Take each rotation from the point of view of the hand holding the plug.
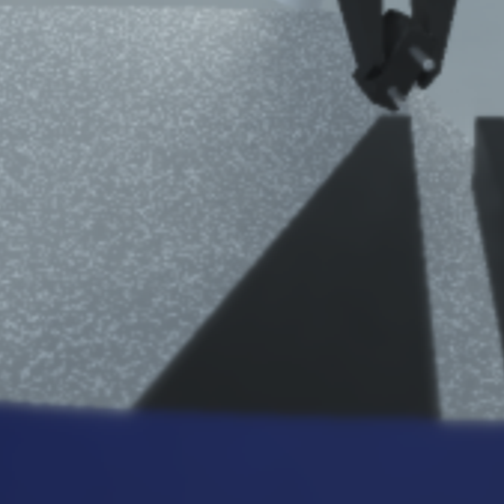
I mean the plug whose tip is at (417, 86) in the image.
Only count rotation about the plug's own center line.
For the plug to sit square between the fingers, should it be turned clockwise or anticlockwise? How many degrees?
14° clockwise

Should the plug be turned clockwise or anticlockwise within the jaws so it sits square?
Clockwise
